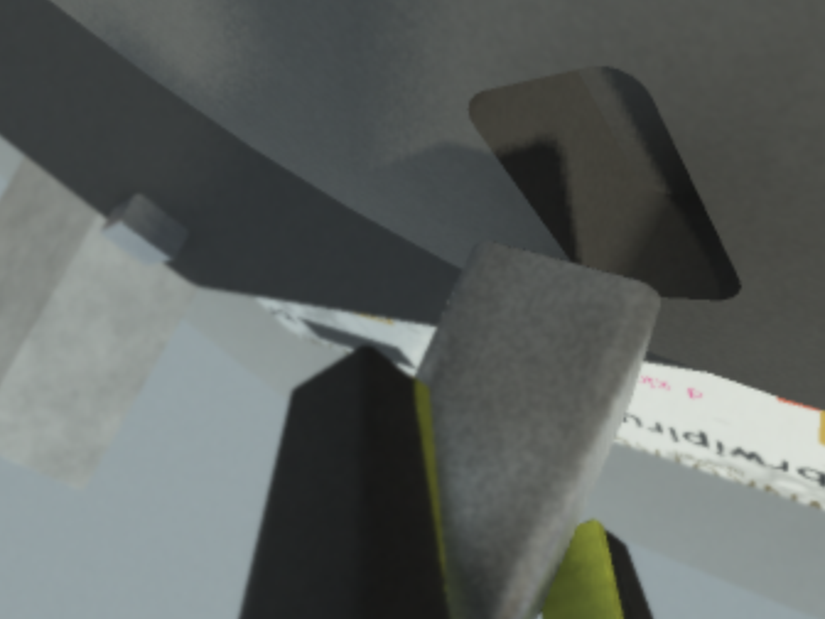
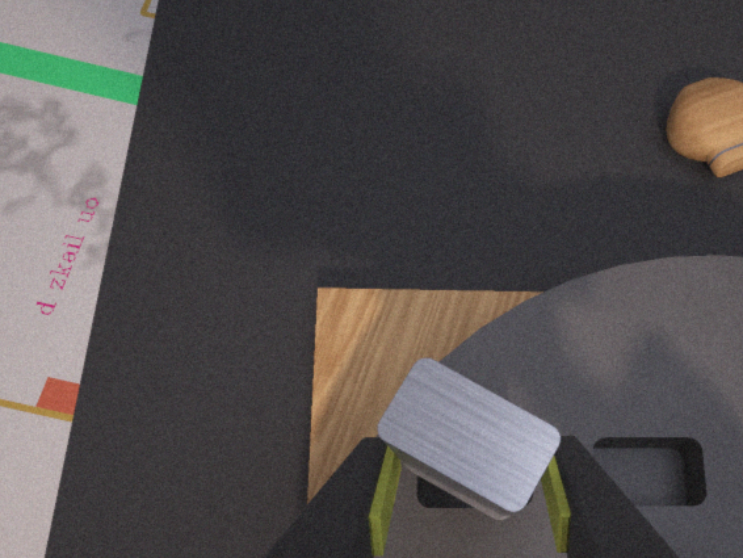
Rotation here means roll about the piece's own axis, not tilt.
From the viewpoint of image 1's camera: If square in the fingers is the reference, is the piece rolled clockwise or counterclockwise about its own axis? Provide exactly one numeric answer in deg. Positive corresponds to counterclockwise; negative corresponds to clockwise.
-30
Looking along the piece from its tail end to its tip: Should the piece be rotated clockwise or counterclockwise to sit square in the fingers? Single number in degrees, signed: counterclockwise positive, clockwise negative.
30
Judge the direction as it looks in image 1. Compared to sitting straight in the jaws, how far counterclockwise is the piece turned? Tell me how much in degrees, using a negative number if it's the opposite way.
-30
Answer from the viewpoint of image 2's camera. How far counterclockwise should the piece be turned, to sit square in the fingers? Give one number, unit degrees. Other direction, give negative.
30
